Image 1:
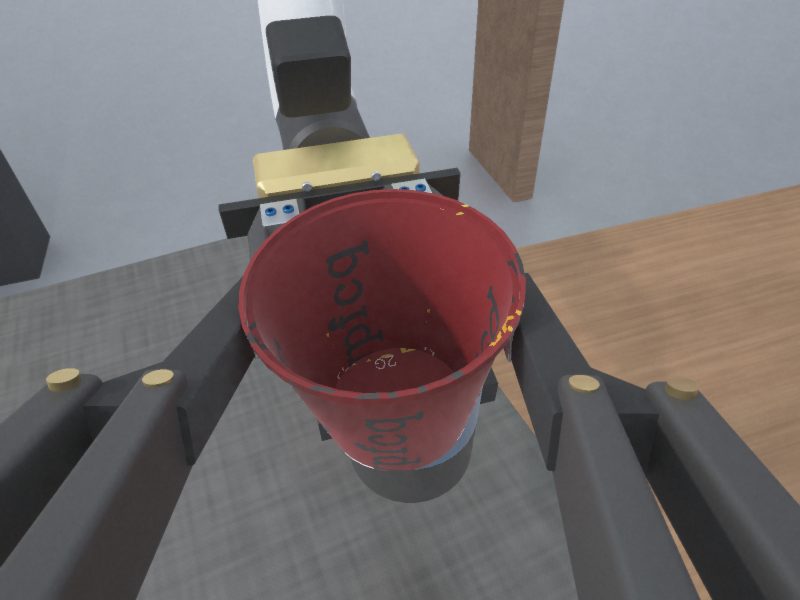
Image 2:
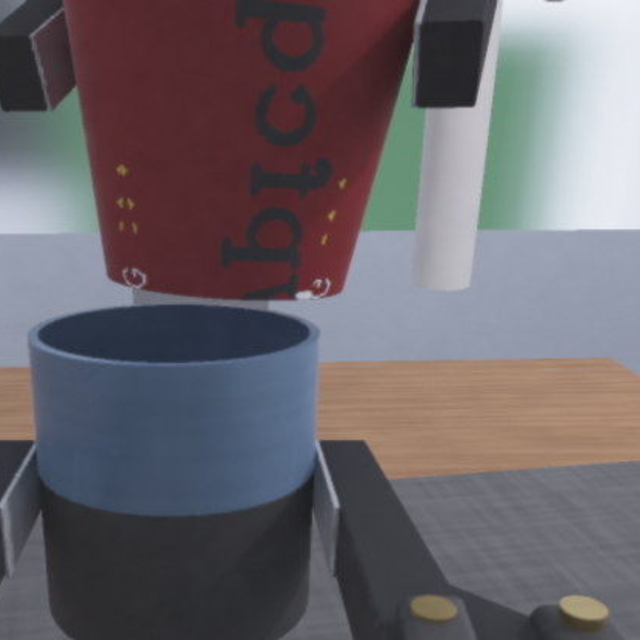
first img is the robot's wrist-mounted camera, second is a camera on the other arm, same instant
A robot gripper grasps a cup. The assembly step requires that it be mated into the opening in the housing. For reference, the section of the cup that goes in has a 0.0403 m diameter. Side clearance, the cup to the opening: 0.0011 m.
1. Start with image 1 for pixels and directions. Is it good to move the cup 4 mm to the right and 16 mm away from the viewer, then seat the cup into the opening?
Not yet. Swing the cup's tail end 3 degrees to the right, pivoting on its leading end. Then make that move, and guide it straight in.
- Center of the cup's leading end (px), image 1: (397, 404)
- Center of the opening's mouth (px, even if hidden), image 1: (410, 368)
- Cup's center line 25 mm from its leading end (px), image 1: (390, 351)
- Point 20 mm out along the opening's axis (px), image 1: (411, 326)
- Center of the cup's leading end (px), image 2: (225, 280)
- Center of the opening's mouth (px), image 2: (174, 329)
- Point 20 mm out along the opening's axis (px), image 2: (172, 196)
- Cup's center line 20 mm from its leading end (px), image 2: (232, 156)
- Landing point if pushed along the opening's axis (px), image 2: (224, 311)
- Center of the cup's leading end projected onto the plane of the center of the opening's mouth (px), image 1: (397, 414)

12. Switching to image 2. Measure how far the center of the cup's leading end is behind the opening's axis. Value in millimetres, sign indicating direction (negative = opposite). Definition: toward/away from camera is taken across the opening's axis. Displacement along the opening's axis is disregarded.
15

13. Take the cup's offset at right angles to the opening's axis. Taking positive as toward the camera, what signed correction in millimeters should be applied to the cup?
+15 mm
